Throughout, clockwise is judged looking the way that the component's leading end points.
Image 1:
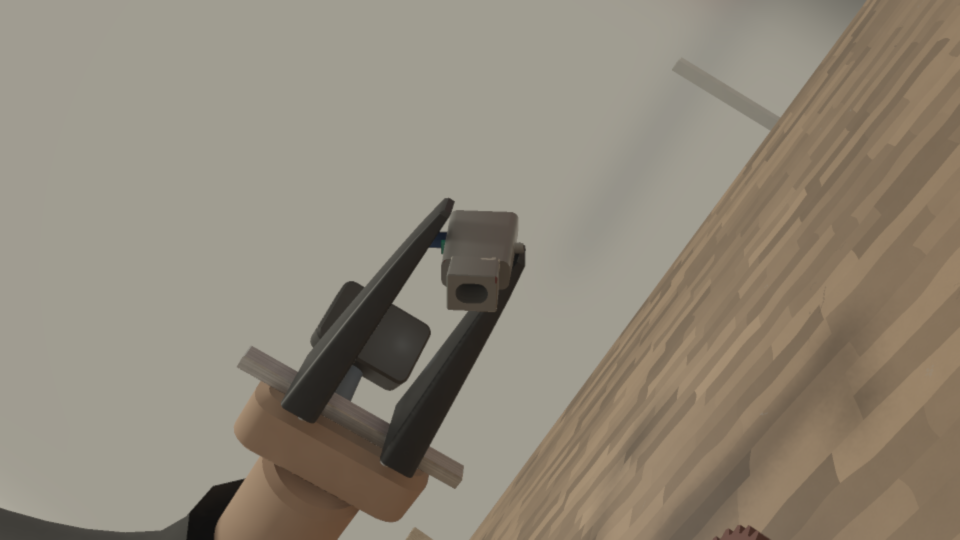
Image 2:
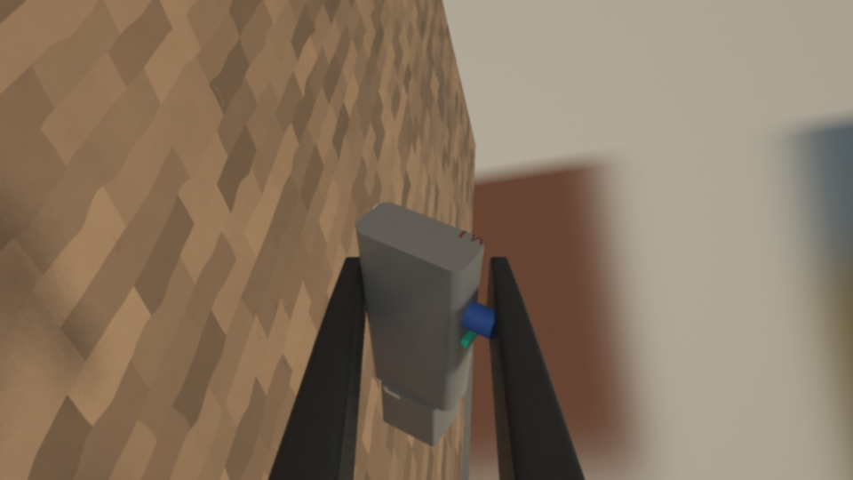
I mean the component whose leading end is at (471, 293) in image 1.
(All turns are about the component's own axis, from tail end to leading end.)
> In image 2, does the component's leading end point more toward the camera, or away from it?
Away

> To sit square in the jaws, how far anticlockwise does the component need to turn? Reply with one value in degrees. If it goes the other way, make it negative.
32
